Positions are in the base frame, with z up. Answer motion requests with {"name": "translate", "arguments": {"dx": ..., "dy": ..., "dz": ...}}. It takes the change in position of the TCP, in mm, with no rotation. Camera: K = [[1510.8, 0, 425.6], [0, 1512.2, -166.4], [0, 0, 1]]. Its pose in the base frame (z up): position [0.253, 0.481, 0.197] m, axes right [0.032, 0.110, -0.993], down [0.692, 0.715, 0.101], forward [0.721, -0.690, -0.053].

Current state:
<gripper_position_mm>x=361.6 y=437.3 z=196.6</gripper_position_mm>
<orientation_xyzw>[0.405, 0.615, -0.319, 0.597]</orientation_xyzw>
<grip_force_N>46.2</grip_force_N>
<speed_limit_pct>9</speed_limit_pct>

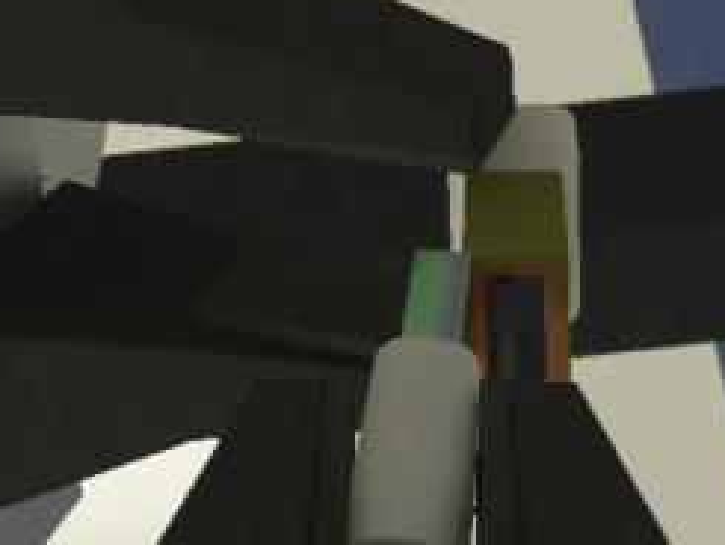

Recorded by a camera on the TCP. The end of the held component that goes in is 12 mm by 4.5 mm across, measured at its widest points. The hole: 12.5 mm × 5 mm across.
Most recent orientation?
[0.405, 0.615, -0.319, 0.597]
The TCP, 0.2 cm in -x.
{"name": "translate", "arguments": {"dx": -2.0, "dy": 0.0, "dz": 0.0}}
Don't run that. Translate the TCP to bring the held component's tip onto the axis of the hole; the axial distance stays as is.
{"name": "translate", "arguments": {"dx": 2.8, "dy": 2.3, "dz": -5.8}}
